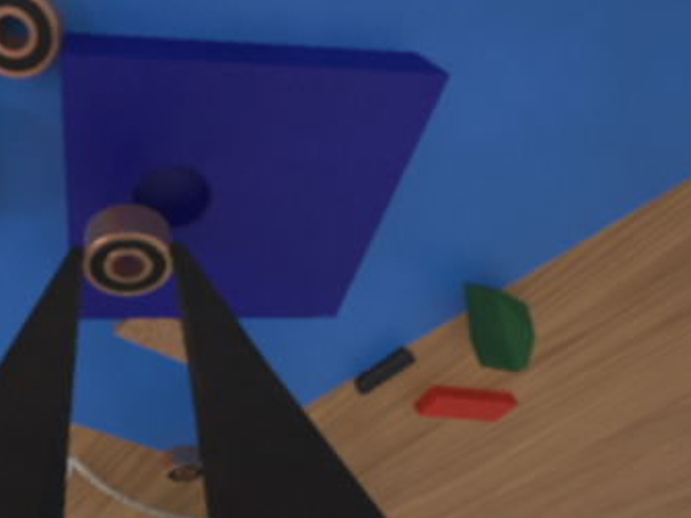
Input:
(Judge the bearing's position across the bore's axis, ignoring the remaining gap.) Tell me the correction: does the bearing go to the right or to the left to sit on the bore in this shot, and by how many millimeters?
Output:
To the right, 13.0 millimeters
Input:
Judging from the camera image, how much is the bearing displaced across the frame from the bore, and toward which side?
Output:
13.0 mm toward the left
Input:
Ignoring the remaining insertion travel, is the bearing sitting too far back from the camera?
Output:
No.
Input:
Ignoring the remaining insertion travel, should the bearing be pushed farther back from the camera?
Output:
Yes.
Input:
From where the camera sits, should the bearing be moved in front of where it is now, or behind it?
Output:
behind
